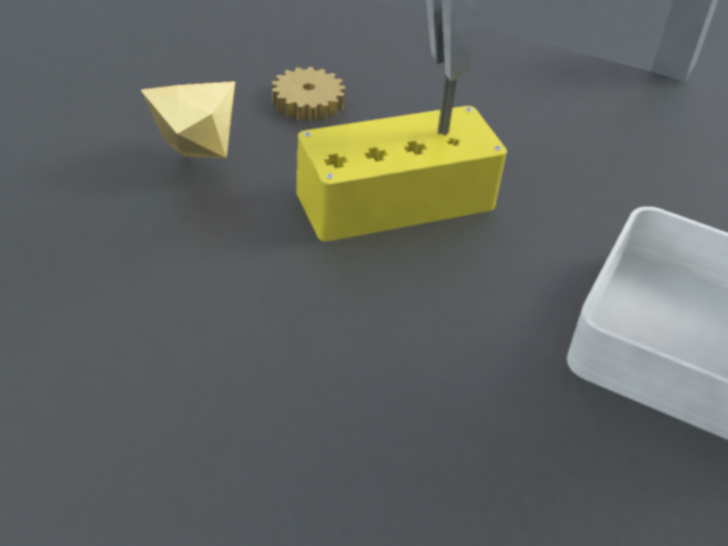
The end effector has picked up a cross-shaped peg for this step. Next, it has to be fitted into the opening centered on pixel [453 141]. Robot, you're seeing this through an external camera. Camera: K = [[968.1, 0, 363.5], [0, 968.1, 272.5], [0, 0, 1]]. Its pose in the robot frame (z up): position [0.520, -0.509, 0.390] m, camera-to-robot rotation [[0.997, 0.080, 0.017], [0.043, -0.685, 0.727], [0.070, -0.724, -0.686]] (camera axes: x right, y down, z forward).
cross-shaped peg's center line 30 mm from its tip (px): (448, 91)
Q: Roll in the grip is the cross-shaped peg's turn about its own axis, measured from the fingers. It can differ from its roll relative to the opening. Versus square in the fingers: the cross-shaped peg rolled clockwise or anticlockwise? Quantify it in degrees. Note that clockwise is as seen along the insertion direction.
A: Hard to tell from this view: somewhere between 26° clockwise and 13° anticlockwise. A closer look or another angle would help.
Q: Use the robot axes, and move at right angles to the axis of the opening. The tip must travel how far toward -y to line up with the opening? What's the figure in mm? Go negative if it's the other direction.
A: +7
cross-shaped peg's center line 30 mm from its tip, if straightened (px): (449, 91)
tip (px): (442, 133)
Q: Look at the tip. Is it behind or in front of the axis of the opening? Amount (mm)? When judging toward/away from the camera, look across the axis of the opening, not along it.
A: behind, 7 mm
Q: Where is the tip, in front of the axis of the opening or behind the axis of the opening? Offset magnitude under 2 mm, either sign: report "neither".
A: behind
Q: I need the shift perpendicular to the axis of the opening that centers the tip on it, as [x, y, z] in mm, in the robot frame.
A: [6.5, -7.4, 0.0]
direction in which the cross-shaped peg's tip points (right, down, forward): [-0.06, 0.73, 0.68]
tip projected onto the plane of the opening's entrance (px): (442, 133)
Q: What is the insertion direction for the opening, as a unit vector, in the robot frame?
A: [0.00, 0.00, -1.00]
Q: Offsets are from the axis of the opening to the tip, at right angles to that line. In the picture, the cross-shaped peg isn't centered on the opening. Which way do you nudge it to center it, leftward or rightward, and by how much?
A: Rightward, 7 mm
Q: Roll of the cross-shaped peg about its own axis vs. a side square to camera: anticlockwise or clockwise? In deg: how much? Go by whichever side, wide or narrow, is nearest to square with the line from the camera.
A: Can't tell exactly from this view: somewhere between 0° and 39° anticlockwise. A closer look or another angle would help.
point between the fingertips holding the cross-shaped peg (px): (449, 66)
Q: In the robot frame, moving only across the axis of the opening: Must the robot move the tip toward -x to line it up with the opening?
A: no
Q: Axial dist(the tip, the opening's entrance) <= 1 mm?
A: yes
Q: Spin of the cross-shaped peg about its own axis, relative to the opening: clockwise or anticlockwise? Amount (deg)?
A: Unclear from this view: somewhere between 6° clockwise and 34° anticlockwise. I'd look again from closer, or from another side.
